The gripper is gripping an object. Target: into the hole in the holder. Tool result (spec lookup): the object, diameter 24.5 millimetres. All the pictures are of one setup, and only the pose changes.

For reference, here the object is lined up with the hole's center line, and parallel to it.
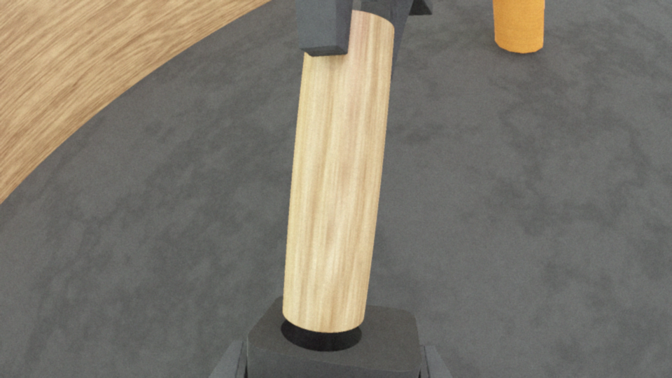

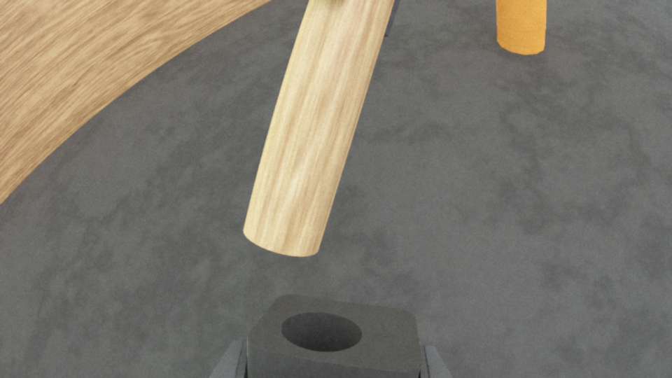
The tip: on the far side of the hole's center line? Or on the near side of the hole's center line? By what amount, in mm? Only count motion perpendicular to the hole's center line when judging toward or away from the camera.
far side, 10.7 mm

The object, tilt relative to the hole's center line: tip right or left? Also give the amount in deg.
left, 11°

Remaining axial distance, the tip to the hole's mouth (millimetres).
25.6 mm

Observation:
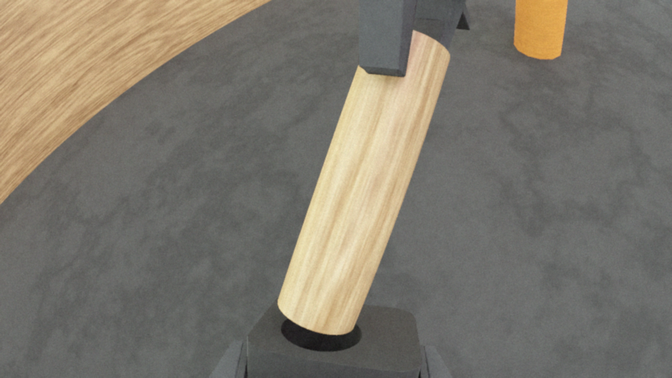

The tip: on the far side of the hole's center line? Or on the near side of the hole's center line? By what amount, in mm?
far side, 1.1 mm

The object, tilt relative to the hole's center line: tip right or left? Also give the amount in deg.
left, 14°

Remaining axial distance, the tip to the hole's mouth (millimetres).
5.5 mm

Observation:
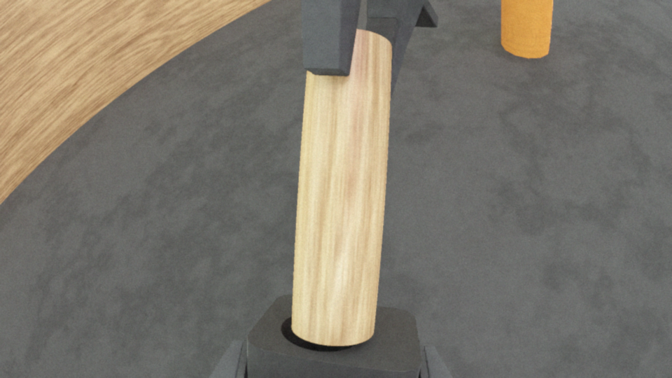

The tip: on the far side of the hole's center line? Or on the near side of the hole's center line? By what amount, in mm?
near side, 2.5 mm

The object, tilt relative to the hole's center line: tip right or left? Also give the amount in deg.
right, 2°

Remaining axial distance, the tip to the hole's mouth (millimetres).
2.5 mm
